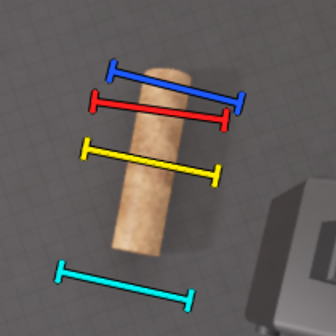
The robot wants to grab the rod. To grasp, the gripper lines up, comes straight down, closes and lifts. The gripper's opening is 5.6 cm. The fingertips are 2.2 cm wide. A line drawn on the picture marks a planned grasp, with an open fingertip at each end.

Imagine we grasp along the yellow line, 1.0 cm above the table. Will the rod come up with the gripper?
Yes.
